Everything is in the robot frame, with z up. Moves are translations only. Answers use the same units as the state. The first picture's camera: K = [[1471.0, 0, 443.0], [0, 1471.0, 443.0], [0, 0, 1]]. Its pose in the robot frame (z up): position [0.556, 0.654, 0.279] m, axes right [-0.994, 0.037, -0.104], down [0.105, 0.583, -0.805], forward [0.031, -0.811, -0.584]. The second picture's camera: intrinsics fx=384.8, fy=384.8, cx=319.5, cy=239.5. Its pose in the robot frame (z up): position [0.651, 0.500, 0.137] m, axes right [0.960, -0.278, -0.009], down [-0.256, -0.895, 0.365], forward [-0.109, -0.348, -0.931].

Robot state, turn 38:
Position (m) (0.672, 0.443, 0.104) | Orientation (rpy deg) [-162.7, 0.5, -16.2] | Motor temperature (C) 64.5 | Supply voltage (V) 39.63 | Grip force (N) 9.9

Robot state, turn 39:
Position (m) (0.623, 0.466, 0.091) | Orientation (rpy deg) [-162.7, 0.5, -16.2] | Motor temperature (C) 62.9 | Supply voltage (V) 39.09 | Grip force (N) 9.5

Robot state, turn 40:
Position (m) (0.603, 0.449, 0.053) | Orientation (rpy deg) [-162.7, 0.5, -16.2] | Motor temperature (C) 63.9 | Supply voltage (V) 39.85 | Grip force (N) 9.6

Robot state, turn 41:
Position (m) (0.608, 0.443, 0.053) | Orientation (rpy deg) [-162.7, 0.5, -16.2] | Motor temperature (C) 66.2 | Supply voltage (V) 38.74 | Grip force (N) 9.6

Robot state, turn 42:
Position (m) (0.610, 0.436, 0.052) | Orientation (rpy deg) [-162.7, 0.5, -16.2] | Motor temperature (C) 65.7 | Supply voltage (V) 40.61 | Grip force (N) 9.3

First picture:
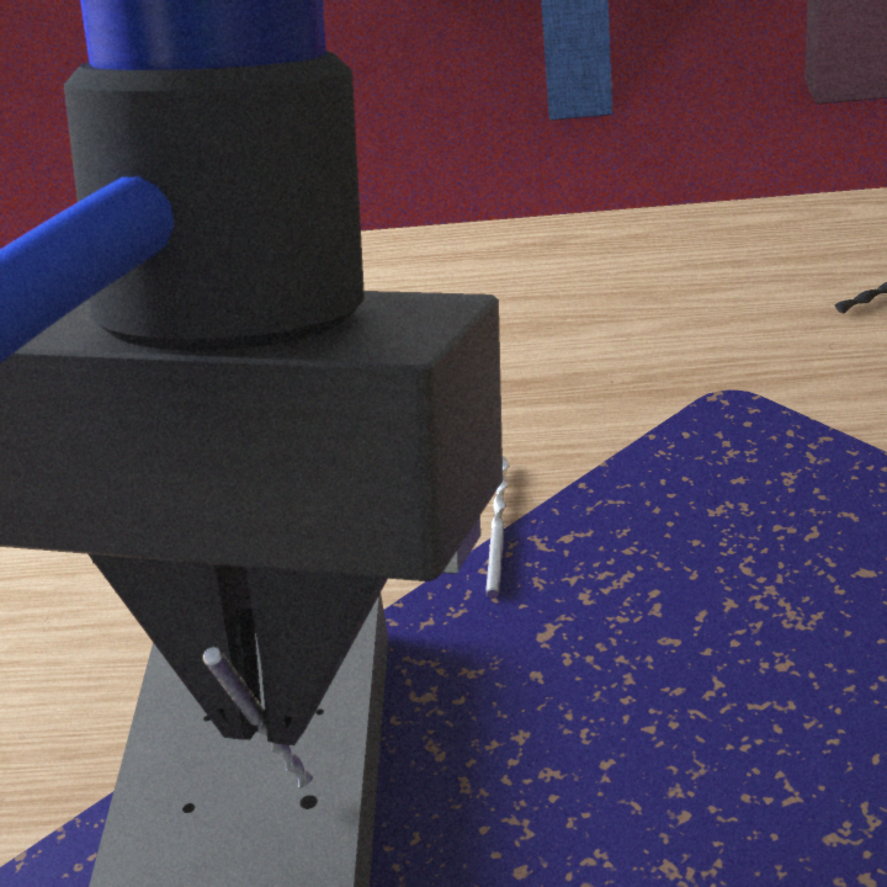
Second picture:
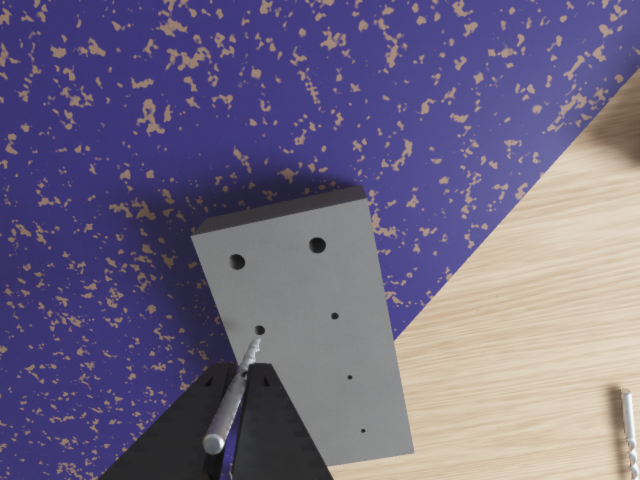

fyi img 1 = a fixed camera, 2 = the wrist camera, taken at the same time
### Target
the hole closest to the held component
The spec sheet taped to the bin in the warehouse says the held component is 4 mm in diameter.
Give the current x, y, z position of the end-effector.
(0.610, 0.436, 0.052)
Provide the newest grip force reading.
9.3 N
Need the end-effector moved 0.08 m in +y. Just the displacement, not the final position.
(0.000, 0.080, 0.000)
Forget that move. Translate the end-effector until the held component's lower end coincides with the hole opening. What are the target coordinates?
(0.610, 0.437, 0.046)
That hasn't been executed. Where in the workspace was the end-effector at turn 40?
(0.603, 0.449, 0.053)
